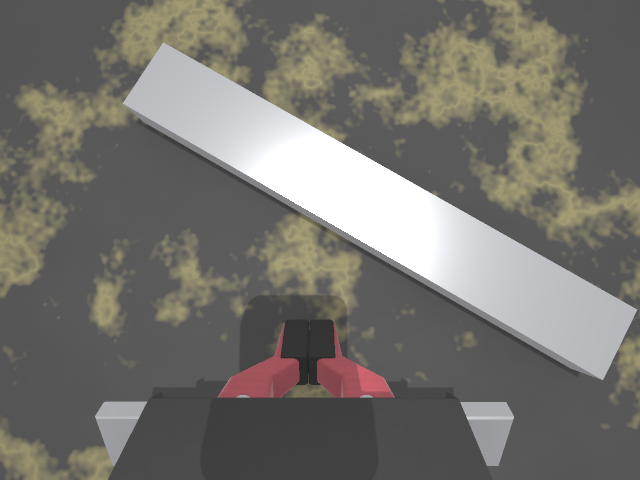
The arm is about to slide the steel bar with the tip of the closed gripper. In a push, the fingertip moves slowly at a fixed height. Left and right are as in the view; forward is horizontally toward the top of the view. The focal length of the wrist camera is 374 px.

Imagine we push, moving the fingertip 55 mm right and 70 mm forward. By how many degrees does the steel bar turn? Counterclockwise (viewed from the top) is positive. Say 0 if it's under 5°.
28

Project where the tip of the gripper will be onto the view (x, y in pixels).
(437, 167)

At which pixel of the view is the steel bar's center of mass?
(370, 208)

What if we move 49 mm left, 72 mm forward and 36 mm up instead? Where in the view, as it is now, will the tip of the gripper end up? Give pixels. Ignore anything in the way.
(161, 128)
